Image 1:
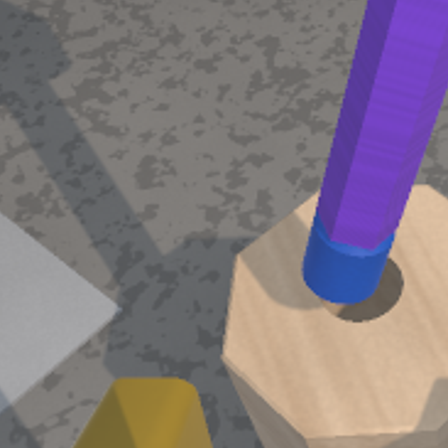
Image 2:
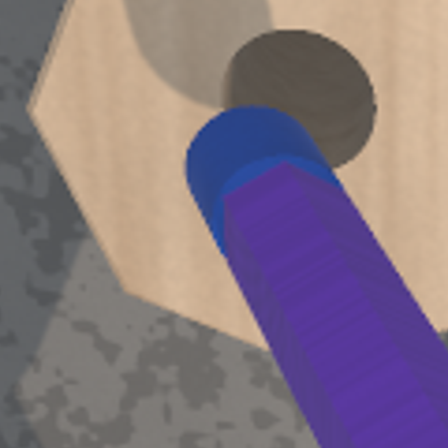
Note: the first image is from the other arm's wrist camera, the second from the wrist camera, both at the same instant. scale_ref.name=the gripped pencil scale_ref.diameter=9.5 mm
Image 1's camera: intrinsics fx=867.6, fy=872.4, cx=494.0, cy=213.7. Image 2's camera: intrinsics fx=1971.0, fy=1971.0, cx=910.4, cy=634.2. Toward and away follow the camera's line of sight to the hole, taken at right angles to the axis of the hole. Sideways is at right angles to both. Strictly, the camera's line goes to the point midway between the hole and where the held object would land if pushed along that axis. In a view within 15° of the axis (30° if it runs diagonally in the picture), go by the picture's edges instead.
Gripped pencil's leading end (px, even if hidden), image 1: x=339, y=277
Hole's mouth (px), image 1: x=360, y=284
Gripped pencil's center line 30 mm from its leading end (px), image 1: x=394, y=93
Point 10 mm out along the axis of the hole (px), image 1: x=352, y=241
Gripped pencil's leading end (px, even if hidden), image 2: x=250, y=163
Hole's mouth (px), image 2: x=299, y=103
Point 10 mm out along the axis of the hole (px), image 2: x=288, y=150
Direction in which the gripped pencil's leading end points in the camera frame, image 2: [-0.46, -0.56, 0.69]
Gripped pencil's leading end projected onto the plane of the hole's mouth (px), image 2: x=259, y=129
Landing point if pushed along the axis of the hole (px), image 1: x=345, y=307

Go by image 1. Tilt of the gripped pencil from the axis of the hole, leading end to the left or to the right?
Left

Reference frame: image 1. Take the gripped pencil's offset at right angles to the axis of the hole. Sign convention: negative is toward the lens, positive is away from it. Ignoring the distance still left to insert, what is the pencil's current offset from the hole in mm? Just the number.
-2.9

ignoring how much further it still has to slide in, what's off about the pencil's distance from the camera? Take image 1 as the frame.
it's too close

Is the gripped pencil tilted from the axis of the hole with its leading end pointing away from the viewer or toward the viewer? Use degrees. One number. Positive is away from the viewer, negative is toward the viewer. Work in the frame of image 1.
-2

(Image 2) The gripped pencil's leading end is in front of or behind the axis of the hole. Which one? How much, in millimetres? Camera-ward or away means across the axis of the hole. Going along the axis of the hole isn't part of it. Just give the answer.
Behind, 3.0 mm

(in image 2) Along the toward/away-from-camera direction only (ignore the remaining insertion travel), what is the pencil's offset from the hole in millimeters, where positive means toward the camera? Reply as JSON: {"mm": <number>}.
{"mm": -3.0}

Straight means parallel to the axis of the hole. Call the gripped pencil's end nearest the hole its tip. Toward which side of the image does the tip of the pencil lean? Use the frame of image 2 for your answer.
Left

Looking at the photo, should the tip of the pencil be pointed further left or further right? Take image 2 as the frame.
It should be pointed further right.
